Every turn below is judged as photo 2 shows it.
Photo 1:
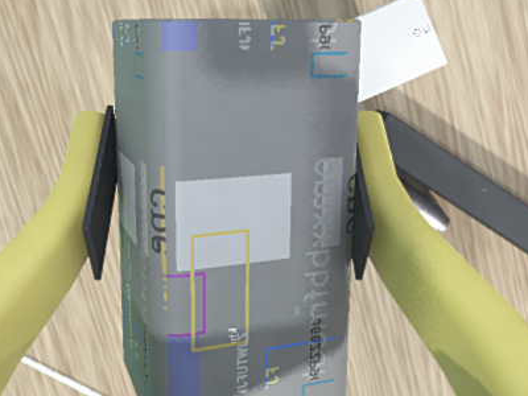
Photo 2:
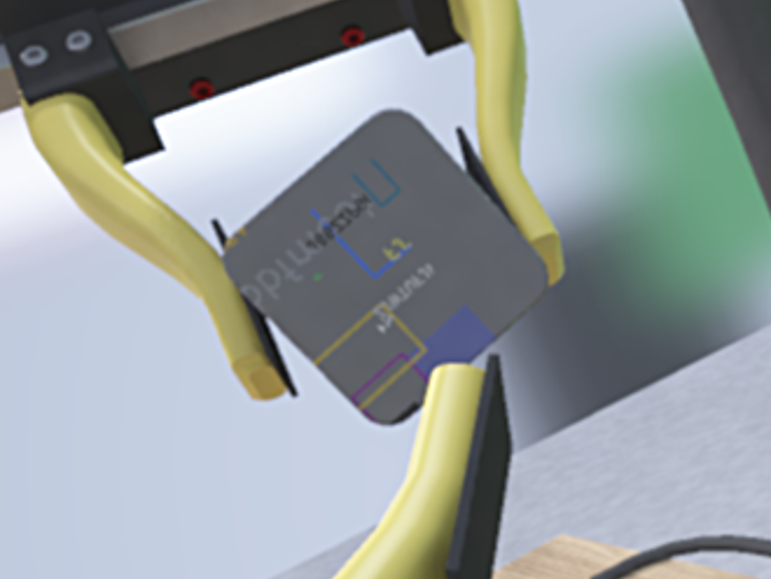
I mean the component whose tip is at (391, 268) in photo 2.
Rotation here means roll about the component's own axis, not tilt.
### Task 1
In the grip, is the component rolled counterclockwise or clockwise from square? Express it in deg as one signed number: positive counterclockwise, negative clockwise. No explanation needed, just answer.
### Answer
19
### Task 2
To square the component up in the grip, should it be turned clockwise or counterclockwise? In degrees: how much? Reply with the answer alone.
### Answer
19 degrees clockwise
